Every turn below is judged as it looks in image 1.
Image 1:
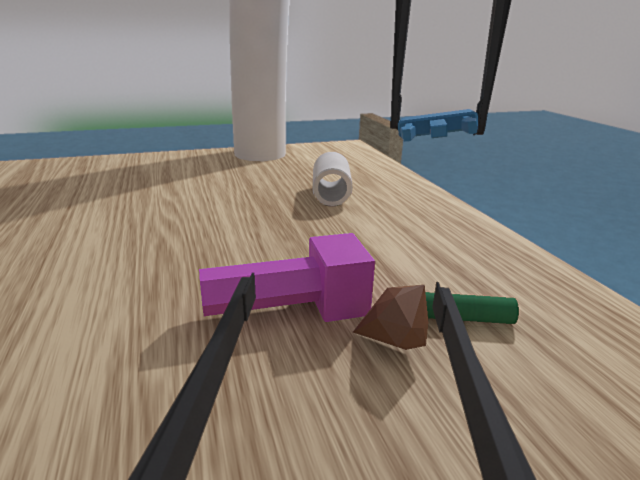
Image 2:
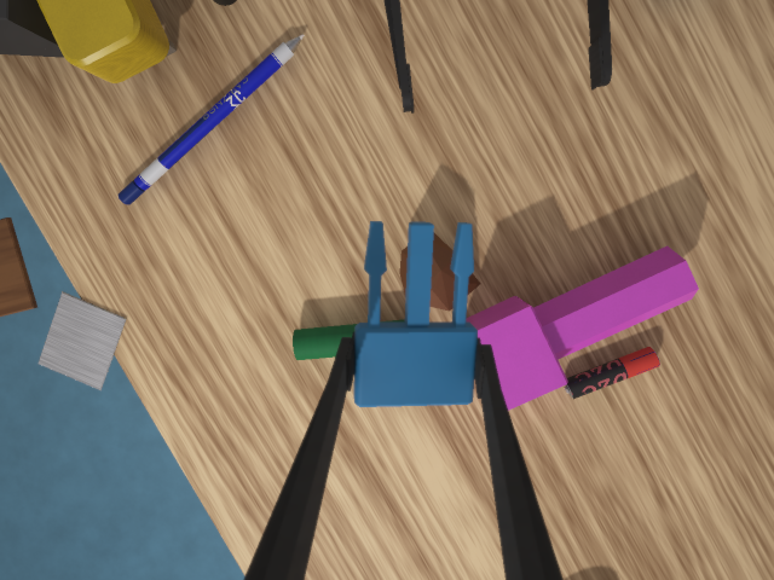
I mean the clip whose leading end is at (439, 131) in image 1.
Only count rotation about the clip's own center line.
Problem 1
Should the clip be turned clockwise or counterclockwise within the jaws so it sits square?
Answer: clockwise

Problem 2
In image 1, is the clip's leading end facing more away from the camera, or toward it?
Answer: toward
